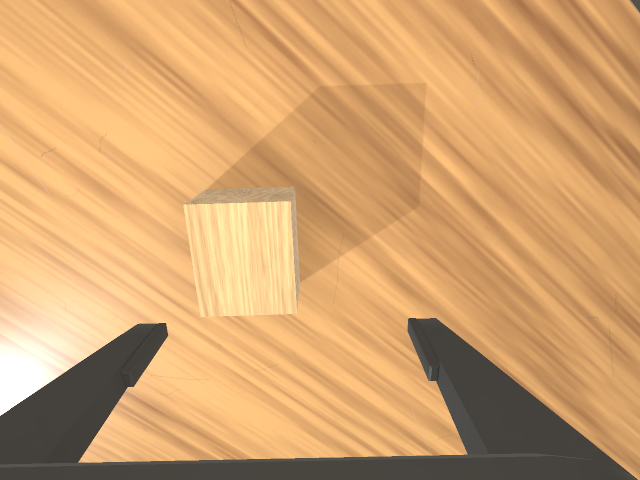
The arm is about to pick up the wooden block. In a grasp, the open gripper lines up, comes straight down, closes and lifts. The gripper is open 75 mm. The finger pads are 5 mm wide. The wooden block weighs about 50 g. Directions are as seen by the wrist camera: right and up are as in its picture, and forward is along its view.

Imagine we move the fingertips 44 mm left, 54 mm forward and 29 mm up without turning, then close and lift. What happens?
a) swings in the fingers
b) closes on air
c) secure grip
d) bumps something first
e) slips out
d
